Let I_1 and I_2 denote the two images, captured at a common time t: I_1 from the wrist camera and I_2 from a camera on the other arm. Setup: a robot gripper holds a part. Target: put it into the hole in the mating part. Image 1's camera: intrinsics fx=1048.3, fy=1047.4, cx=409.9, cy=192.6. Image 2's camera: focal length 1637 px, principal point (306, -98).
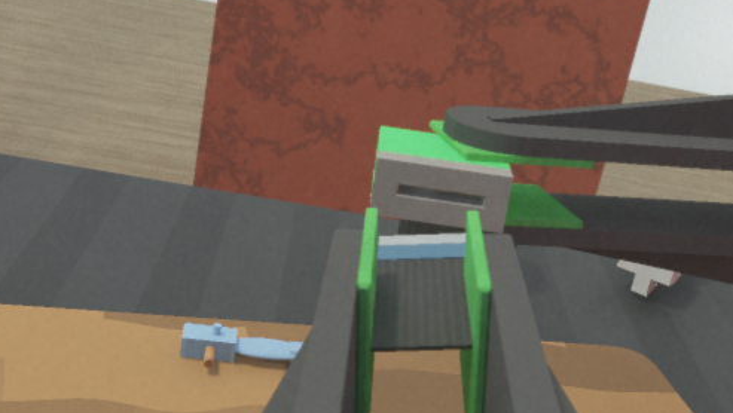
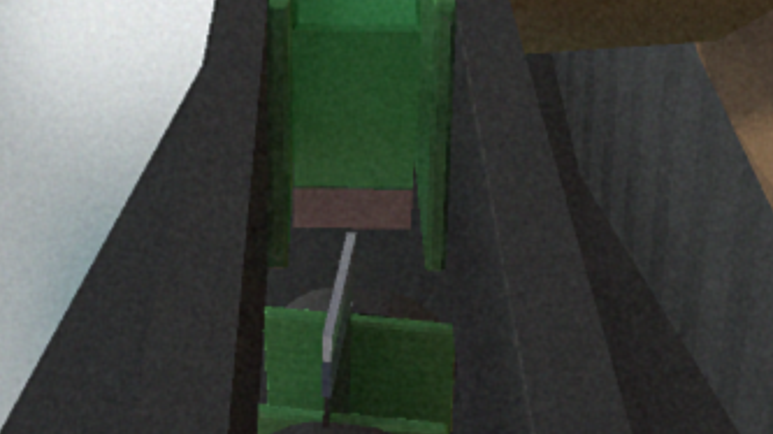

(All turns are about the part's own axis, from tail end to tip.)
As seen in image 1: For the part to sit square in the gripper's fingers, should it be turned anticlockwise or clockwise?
clockwise
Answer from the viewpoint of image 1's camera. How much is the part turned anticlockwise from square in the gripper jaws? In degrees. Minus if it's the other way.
4
